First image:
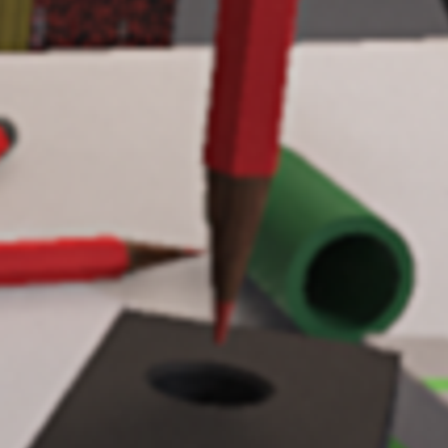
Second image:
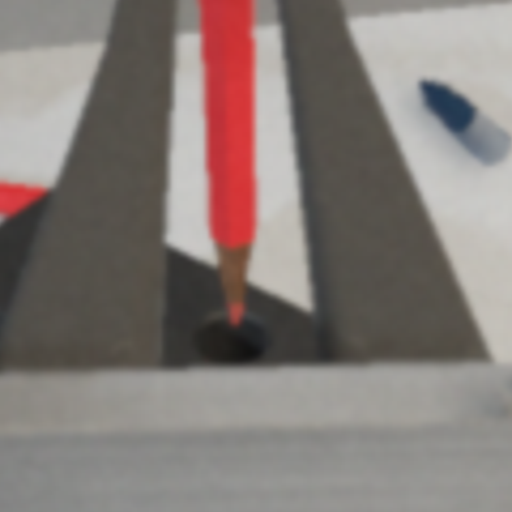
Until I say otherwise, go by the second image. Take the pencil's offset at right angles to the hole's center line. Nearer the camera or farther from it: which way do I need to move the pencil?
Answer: Farther from it.
